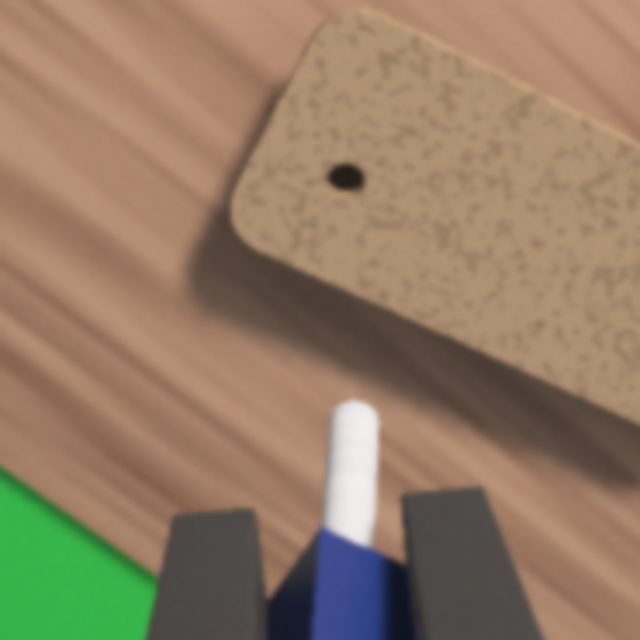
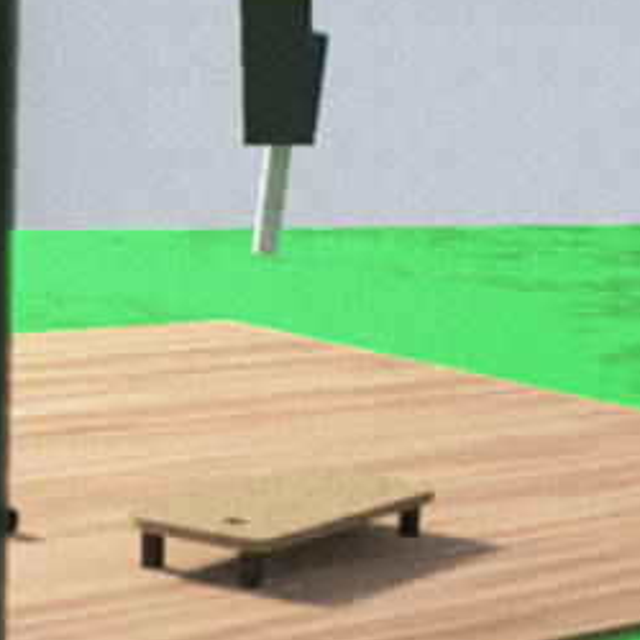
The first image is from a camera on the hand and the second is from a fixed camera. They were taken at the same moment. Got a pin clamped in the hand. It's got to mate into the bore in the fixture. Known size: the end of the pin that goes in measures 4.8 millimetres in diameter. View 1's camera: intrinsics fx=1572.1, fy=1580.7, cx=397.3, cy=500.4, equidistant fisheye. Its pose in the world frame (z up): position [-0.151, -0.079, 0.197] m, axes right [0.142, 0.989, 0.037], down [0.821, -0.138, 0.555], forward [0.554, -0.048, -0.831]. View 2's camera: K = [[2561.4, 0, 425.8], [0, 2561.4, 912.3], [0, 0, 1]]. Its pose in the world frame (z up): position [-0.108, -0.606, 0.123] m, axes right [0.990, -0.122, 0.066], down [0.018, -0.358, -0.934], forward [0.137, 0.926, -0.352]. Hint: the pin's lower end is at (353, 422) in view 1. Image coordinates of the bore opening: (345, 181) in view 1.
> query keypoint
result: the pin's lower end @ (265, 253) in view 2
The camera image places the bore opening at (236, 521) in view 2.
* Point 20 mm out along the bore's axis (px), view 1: (347, 246)
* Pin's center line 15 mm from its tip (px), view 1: (347, 520)
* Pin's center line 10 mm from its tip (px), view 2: (272, 201)
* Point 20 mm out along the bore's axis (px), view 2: (240, 423)
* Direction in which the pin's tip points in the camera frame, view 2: [-0.16, 0.90, 0.40]
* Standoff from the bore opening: 53.6 mm
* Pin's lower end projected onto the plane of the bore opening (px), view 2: (253, 522)
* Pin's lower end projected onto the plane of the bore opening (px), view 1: (348, 207)
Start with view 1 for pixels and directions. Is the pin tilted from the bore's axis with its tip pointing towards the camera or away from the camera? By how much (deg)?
5° towards
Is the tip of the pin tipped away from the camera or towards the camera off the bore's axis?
Towards
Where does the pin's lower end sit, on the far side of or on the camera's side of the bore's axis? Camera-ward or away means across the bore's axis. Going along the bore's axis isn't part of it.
Far side
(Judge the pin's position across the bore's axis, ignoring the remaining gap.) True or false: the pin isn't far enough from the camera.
False
